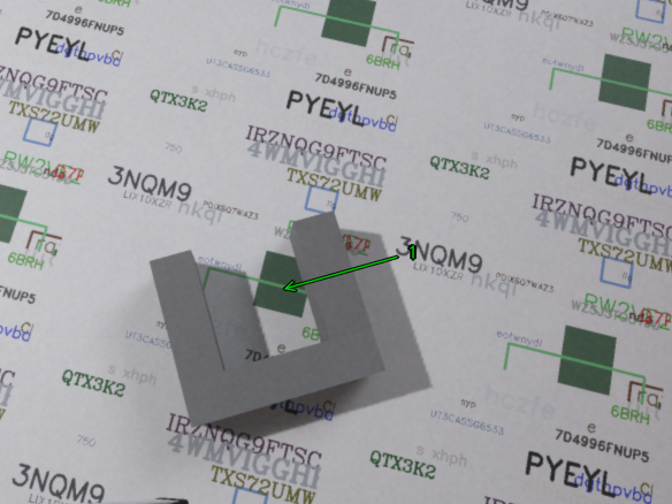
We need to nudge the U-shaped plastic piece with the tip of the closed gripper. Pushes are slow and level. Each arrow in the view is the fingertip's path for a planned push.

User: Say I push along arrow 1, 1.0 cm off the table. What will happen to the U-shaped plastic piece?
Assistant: It slides, and turns counterclockwise by about 20° (seen from above).
